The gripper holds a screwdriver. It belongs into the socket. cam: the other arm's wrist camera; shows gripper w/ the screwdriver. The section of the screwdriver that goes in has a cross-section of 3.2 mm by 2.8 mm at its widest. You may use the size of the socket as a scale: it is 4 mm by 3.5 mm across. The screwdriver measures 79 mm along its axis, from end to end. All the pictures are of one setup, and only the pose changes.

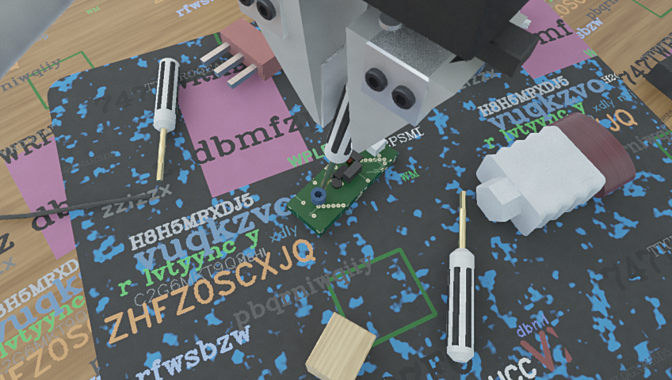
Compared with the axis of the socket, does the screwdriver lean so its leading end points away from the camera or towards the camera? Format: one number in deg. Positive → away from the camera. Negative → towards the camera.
3
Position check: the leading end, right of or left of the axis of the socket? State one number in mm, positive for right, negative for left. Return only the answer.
2.5
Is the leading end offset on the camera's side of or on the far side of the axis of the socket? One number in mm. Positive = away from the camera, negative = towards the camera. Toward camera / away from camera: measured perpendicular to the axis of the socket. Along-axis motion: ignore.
3.1
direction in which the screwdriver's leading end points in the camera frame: [-0.19, 0.42, 0.89]

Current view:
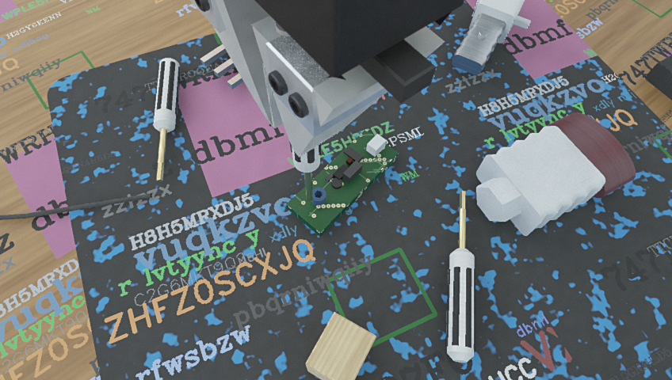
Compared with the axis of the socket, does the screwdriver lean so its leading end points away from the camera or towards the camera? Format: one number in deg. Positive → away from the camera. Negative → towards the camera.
0
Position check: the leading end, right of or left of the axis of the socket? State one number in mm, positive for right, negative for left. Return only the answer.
-4.2
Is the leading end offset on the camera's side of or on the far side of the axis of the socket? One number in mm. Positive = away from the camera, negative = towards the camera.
-3.6
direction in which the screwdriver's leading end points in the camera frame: [-0.02, 0.47, 0.88]

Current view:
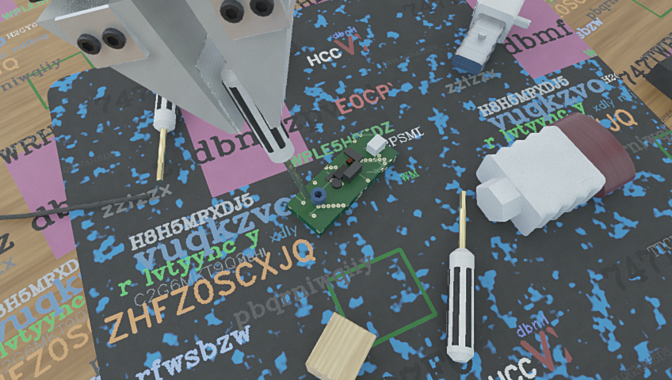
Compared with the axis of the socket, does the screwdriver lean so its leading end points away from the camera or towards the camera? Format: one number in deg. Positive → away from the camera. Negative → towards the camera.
-9
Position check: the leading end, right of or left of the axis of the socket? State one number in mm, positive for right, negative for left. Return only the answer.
-5.1
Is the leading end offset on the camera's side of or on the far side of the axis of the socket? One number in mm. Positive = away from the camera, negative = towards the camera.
-3.0
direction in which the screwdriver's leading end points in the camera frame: [0.27, 0.57, 0.78]

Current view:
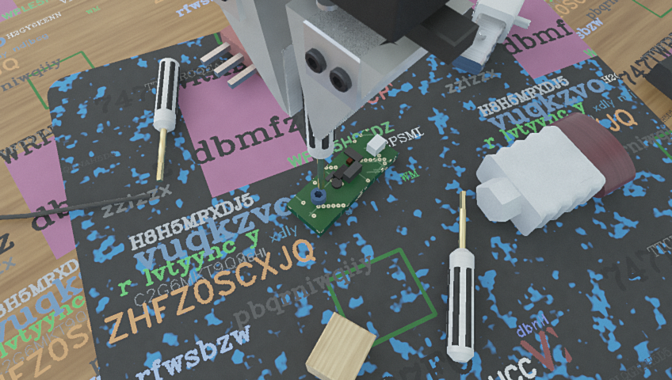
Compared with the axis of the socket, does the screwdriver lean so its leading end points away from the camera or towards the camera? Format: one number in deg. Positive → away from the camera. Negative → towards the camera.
0
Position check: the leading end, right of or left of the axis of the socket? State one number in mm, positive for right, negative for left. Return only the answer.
1.5
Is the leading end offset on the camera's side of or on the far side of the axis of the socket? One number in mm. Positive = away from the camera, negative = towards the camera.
1.4
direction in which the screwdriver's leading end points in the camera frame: [-0.02, 0.47, 0.88]

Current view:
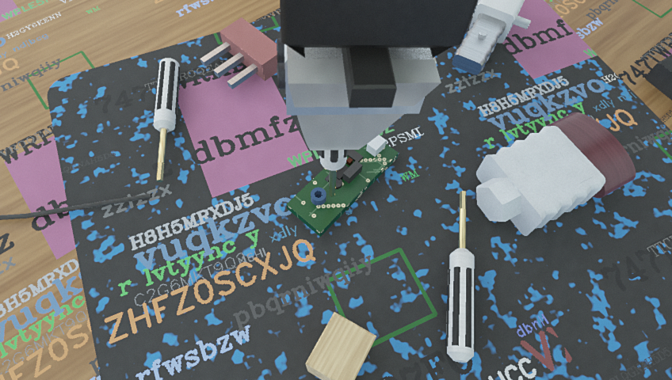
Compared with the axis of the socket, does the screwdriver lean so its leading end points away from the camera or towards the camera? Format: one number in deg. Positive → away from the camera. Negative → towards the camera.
2
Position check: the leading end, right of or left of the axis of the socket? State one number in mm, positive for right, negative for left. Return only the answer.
6.5
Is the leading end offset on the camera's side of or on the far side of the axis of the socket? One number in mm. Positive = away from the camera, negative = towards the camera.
-1.5
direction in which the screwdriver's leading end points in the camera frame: [-0.02, 0.44, 0.90]

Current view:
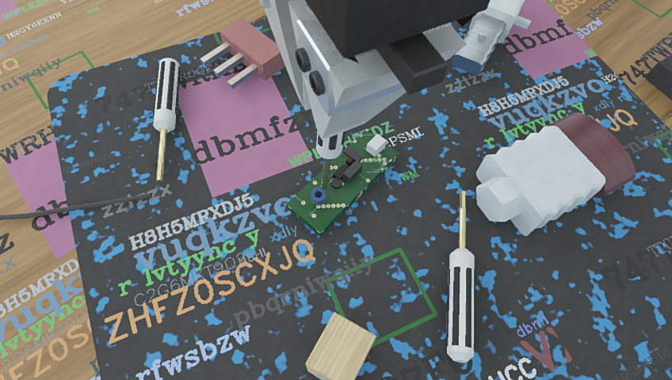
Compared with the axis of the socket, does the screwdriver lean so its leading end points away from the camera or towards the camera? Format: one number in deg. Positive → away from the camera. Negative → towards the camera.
-1
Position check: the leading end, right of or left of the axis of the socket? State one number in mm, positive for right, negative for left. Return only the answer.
2.8
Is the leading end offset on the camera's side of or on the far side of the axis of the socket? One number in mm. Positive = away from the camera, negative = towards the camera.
3.1
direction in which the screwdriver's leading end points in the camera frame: [-0.08, 0.48, 0.87]

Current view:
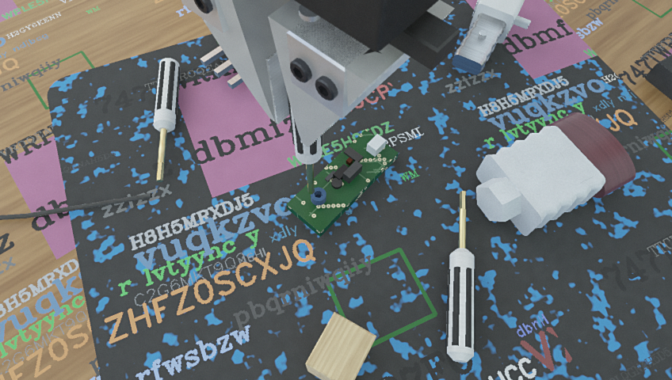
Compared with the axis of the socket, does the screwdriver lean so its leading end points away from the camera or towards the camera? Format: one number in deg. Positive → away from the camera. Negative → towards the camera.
0
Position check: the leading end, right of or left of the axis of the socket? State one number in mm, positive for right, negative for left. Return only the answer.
-3.3
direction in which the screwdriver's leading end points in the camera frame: [-0.02, 0.47, 0.88]
